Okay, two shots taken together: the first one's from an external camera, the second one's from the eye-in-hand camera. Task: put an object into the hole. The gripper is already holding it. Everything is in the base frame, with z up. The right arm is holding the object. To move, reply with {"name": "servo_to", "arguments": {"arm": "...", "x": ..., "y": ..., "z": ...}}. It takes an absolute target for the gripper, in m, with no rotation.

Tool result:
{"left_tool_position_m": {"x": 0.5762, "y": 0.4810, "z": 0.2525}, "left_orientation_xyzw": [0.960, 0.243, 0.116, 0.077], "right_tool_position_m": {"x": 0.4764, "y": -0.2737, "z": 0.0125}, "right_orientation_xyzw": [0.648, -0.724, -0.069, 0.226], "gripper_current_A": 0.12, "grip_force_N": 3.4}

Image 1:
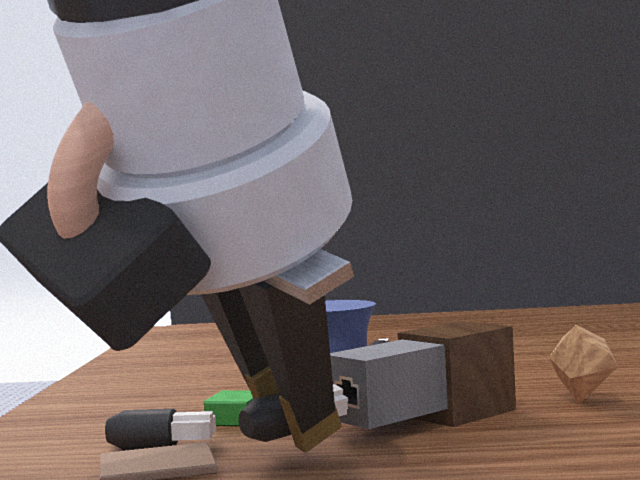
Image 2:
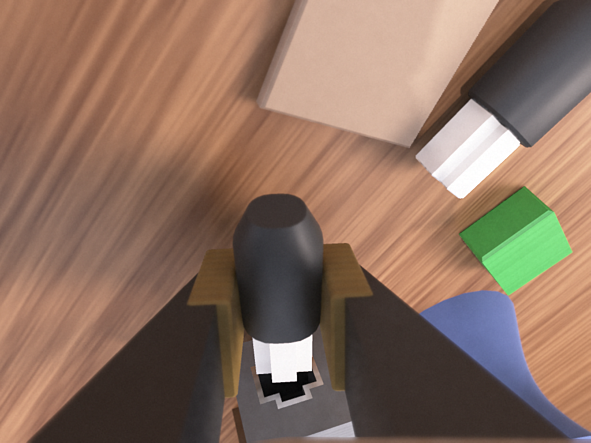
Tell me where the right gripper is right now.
{"x": 0.4764, "y": -0.2737, "z": 0.0125}
